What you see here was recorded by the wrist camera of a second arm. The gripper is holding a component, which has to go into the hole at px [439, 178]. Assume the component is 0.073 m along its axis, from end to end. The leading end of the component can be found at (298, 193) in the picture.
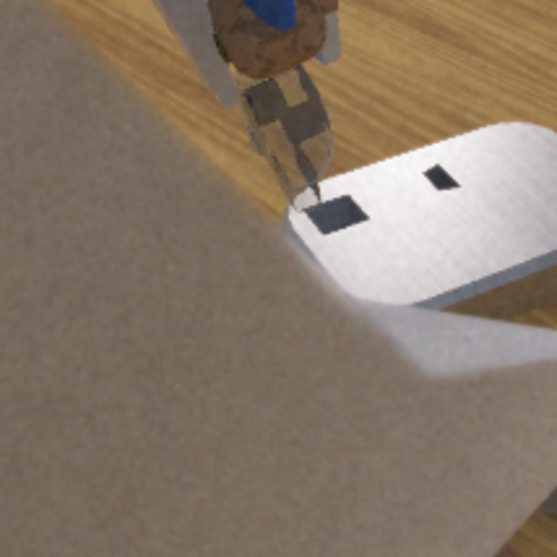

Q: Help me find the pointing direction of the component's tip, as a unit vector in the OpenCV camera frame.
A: [0.02, 0.59, 0.81]

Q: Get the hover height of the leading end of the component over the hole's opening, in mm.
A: 24

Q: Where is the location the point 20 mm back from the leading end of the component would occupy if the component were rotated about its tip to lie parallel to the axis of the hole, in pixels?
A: (285, 79)

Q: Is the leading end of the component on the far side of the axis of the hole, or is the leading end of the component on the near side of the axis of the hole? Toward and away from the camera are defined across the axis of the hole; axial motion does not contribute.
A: near side

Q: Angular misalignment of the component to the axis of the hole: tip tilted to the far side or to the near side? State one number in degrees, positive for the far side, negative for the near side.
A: 20

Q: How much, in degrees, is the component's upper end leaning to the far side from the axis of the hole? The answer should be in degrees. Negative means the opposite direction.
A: -20
